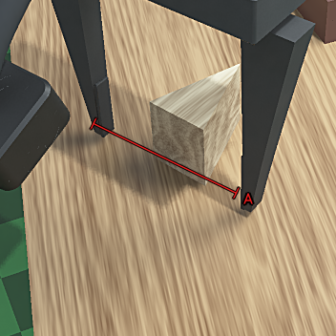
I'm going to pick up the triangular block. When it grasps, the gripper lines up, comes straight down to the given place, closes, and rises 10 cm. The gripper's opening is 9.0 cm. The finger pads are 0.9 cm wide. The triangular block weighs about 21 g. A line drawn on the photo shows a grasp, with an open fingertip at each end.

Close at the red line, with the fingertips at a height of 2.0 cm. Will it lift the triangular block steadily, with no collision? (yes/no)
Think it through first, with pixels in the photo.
Open fingertips: (93, 123) and (236, 193)
Way in: clear.
Between the pads: nothing. They close 0.7 cm to the side of it.
Answer: no
